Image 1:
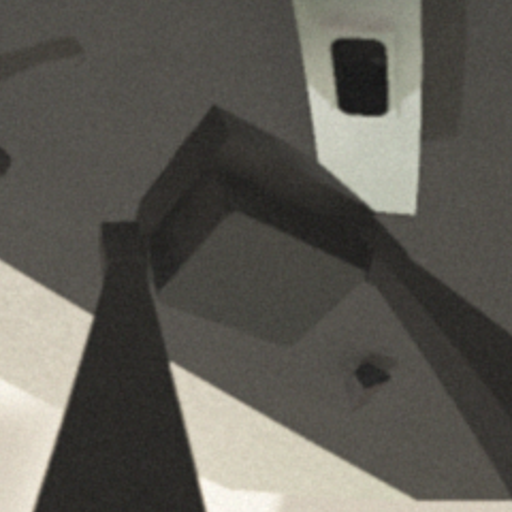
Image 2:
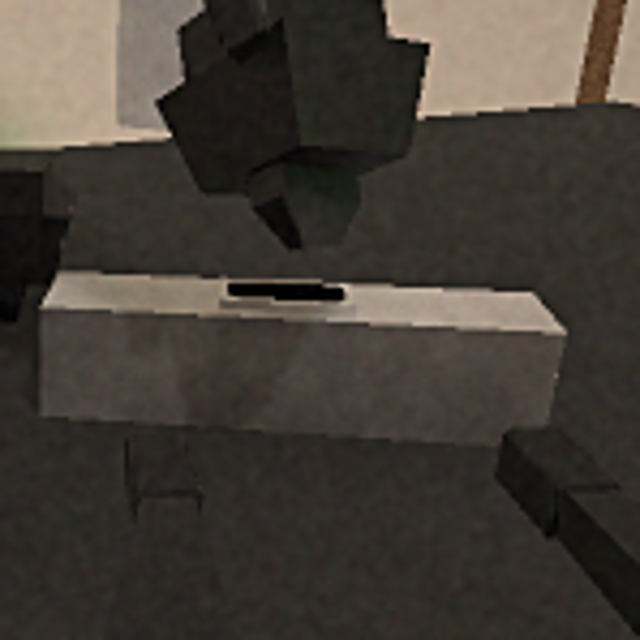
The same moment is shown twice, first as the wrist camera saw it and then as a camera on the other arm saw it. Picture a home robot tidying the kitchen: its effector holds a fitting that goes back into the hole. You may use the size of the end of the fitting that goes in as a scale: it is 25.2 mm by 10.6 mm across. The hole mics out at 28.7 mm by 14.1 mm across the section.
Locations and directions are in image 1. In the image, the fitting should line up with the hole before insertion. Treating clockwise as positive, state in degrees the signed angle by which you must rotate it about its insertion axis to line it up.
+42°

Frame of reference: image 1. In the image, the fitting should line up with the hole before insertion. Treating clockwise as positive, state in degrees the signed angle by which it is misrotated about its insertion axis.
-42°

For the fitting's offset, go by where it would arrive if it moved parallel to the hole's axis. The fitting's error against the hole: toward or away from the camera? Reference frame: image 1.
Away

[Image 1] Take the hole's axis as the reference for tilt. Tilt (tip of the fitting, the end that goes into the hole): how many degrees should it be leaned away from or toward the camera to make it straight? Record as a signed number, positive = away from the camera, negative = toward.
-19°

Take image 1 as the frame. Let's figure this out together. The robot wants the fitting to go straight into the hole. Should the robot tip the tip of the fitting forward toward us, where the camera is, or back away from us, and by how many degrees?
Forward toward us, 19 degrees.

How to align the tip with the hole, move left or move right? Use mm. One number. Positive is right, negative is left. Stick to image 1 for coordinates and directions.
34.8

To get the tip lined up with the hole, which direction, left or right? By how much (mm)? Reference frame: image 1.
right, 34.8 mm

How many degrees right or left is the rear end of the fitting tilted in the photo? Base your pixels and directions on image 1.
23° right.

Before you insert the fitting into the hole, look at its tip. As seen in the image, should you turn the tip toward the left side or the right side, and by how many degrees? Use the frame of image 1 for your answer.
The right side, 23 degrees

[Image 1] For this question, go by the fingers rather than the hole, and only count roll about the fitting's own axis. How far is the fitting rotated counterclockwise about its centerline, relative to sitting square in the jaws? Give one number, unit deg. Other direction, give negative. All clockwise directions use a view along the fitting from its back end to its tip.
-28
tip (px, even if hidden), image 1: (215,139)
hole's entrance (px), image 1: (361,79)
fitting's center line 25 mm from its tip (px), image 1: (236,200)
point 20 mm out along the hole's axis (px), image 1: (354,138)
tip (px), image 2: (314,250)
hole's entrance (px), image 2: (285,291)
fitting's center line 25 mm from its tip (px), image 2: (297,138)
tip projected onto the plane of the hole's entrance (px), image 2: (304,340)
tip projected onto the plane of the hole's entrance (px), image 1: (230,81)

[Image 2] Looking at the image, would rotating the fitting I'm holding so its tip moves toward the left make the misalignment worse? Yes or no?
No

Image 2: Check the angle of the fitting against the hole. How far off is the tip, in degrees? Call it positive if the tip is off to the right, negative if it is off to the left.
+14°
